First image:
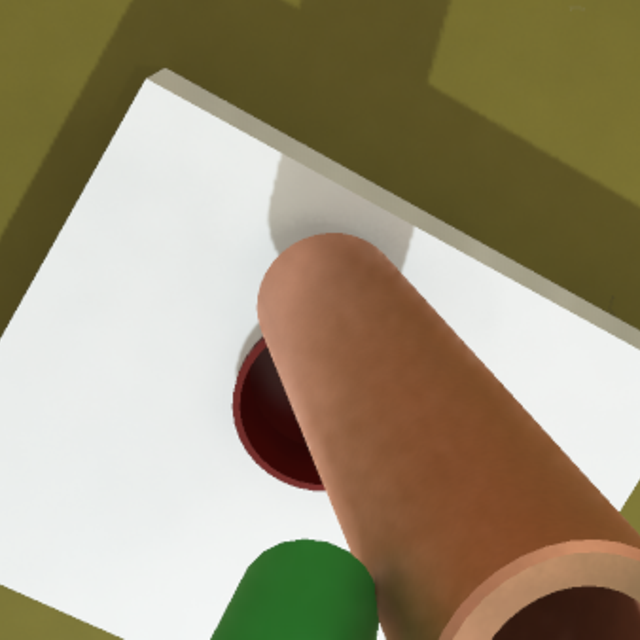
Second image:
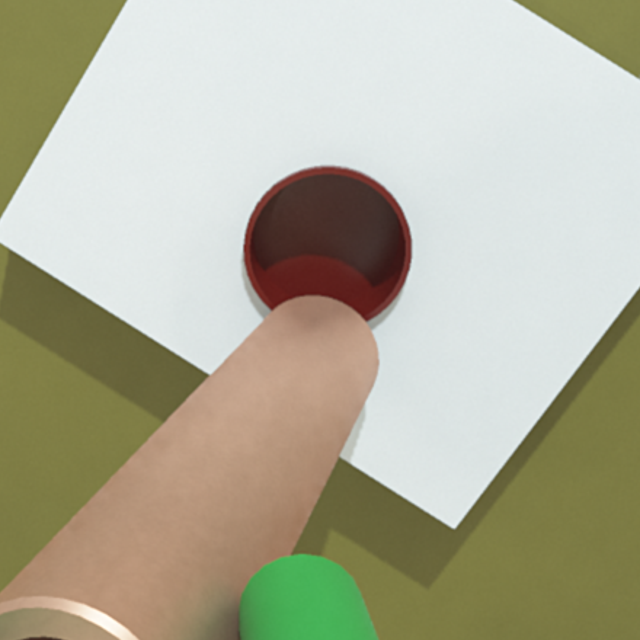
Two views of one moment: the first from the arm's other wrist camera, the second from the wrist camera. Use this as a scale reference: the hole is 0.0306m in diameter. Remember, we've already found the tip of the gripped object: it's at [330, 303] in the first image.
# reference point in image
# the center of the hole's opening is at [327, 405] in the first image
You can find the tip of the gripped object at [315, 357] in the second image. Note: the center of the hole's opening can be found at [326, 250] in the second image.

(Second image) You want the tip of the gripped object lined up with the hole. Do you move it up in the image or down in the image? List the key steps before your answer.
Tip at [315, 357], hole at [326, 250]
Gap along the axis ≈ 5.3 mm
Pushed straight in, it lands at [315, 349]
Its miss has a component of 99.3 px down in the image
Scale that way ≈ 4.86 px/mm
Offset = 99.3 / 4.86 = 20.4 mm
Final answer: up

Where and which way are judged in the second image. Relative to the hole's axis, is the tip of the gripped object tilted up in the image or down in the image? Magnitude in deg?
0°

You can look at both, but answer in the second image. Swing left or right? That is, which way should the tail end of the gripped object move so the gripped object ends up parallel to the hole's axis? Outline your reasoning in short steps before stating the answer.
Tip at [315, 357]
50 mm back along its center line: [253, 446]
If it were straight, that would be at [317, 449]
The difference has a component of 64.3 px left
At about 6.49 px/mm, that's 64.3 / 6.49 = 9.9 mm
Its tail end leans asin(9.9 / 50) = 11° that way, so its tip points right
Final answer: right
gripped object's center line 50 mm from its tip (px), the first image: [389, 396]
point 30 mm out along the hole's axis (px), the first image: [318, 471]
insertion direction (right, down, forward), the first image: [-0.14, -0.20, 0.97]
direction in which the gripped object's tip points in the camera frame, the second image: [0.33, -0.20, 0.92]
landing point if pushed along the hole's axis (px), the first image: [331, 295]

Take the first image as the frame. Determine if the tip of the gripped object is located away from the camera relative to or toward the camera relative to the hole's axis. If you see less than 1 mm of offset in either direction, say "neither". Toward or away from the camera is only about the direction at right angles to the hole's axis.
toward
